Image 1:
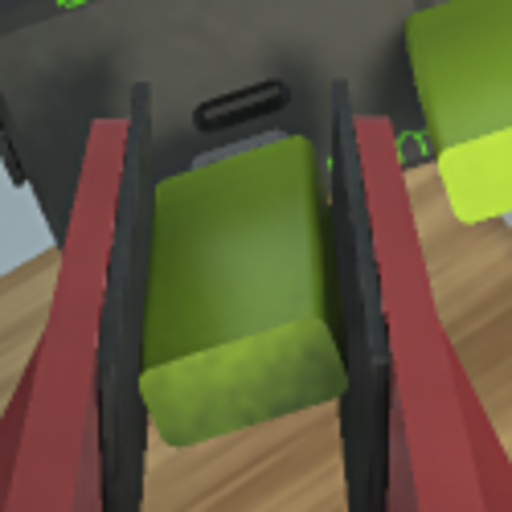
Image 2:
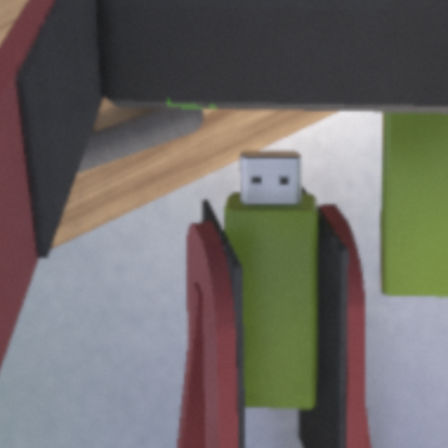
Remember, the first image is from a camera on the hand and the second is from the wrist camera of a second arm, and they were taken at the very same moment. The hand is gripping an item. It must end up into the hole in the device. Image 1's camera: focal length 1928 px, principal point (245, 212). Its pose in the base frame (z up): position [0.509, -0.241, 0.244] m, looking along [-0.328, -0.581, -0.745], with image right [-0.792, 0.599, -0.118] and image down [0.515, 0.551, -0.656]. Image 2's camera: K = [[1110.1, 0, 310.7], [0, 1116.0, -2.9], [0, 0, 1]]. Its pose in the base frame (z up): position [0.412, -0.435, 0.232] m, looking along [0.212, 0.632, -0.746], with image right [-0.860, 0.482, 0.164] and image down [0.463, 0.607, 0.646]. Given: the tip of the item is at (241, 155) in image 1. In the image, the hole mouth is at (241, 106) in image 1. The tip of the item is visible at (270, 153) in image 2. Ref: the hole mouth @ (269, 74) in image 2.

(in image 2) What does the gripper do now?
It's lined up and straight, so push it straight in.

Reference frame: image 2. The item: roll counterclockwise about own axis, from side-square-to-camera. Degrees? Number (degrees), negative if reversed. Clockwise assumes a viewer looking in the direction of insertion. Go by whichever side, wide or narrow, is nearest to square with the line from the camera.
+4

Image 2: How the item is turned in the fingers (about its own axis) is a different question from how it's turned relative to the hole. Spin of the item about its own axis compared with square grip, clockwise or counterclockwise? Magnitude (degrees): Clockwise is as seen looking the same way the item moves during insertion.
20° counterclockwise
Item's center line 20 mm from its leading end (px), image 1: (242, 263)
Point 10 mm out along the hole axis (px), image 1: (241, 150)
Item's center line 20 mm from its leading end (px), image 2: (272, 287)
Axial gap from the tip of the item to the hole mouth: 11.1 mm
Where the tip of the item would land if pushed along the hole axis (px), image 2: (270, 74)
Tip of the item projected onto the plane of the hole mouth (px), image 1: (241, 105)
